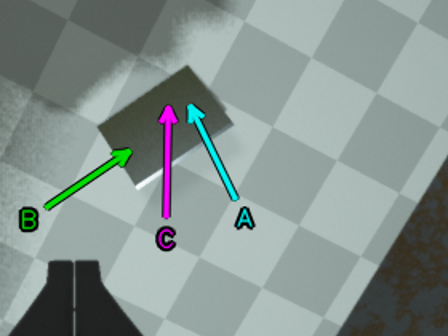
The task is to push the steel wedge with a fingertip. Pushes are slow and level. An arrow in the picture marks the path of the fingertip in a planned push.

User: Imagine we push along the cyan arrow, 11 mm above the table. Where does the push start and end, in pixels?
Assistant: From [235, 198] to [190, 107]

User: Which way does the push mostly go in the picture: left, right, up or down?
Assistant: up

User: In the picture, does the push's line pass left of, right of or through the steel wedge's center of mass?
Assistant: Right of it

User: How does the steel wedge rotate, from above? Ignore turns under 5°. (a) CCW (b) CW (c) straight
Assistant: a
